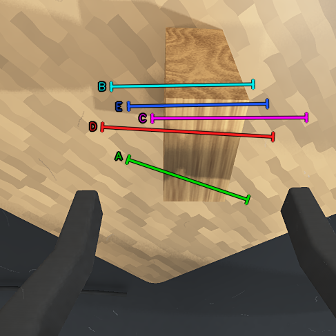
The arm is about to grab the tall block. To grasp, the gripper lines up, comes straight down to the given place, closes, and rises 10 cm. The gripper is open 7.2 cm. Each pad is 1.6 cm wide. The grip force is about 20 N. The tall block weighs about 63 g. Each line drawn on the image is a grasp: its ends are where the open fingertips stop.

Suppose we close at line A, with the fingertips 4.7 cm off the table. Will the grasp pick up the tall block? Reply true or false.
false
